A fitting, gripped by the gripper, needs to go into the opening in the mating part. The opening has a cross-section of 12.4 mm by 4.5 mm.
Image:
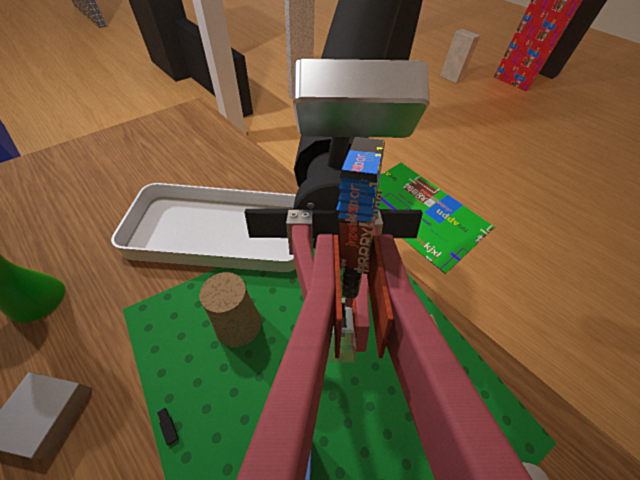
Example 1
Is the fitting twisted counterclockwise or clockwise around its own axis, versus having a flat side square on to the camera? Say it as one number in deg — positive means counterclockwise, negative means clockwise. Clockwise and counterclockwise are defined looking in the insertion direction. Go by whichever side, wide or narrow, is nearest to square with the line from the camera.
-5
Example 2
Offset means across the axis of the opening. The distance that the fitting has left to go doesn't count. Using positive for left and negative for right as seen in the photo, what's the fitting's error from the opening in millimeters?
-3.9 mm
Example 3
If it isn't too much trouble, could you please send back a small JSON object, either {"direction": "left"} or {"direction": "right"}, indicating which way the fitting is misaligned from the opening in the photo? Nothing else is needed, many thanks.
{"direction": "right"}
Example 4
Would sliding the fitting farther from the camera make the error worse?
No
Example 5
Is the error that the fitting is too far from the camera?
No
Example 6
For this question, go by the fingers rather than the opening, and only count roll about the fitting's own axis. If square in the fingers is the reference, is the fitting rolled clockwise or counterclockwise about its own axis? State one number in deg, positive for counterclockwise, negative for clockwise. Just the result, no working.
-14
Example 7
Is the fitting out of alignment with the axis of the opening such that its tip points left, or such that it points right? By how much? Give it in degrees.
0°
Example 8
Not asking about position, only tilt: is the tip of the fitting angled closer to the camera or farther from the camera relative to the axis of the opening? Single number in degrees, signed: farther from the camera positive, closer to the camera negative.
0
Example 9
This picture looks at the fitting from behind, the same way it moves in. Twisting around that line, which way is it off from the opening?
Clockwise.
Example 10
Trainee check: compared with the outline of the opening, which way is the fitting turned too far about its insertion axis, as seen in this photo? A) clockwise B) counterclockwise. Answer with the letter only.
A
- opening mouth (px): [340, 314]
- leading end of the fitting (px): [350, 297]
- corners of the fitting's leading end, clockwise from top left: [349, 286], [355, 288], [351, 307], [344, 306]
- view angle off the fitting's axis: 38°
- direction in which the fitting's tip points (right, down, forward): [-0.01, 0.75, 0.67]
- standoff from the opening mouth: 14.6 mm
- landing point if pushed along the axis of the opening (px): [348, 317]
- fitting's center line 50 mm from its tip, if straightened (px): [360, 194]
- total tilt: 0°
